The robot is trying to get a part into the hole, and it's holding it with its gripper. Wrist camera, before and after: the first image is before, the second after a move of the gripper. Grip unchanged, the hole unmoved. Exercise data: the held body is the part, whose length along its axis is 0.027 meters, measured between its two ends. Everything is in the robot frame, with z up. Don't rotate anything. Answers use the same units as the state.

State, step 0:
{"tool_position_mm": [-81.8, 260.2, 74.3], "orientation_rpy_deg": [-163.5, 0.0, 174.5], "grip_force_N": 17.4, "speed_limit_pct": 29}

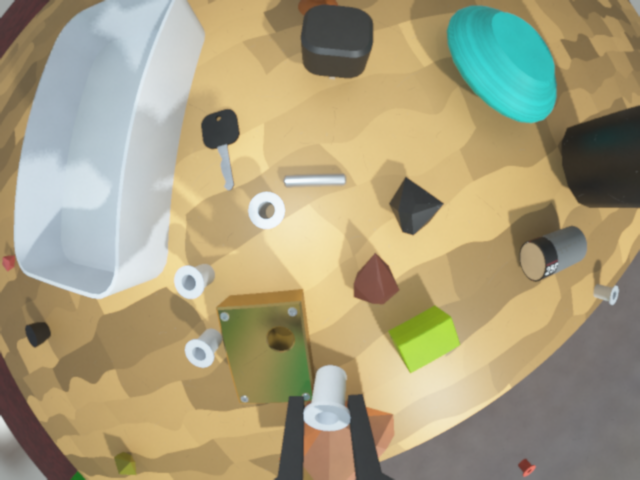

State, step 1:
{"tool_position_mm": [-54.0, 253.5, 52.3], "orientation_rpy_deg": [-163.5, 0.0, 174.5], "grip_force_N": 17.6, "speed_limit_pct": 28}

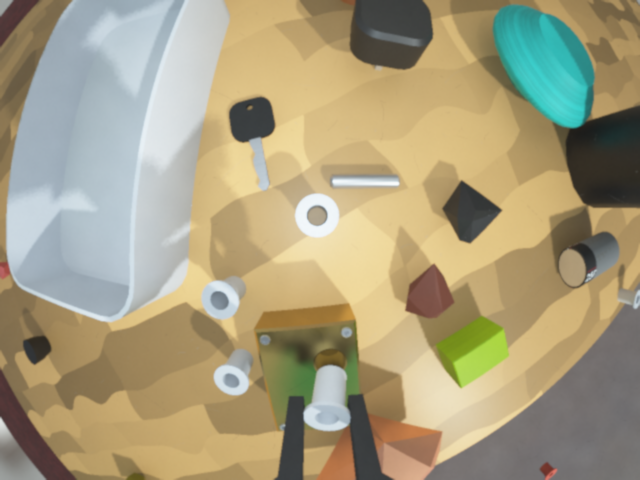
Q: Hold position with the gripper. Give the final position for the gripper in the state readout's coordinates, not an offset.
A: [-54.0, 253.5, 52.3]
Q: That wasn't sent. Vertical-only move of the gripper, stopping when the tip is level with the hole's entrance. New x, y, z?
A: [-54.0, 253.5, 46.2]
